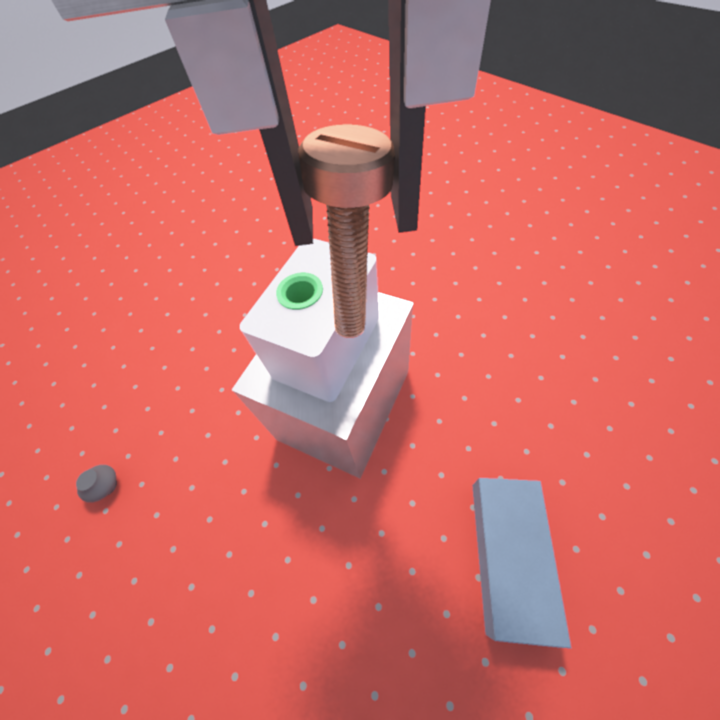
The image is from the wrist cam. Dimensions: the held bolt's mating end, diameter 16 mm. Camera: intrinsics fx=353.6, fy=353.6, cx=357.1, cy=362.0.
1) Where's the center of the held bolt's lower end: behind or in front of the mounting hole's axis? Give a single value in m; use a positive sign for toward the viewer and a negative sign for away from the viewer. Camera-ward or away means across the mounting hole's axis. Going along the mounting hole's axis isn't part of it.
+0.0348
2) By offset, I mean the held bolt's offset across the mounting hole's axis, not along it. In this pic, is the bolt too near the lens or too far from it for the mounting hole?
Too near
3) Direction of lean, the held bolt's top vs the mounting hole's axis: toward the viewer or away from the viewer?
Away
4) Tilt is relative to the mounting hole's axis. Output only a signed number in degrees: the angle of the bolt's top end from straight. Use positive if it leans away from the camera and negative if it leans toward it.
3
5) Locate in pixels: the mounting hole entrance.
(299, 289)
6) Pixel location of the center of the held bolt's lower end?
(349, 326)
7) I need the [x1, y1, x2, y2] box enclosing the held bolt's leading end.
[335, 316, 364, 337]
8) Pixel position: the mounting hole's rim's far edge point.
(296, 279)
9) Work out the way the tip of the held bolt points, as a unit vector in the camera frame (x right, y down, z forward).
[-0.01, 0.58, 0.81]
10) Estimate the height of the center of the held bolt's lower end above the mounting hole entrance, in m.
0.0011
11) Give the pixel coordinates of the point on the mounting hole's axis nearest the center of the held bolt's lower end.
(298, 288)
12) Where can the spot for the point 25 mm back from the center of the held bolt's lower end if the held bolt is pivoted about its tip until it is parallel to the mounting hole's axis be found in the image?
(343, 293)
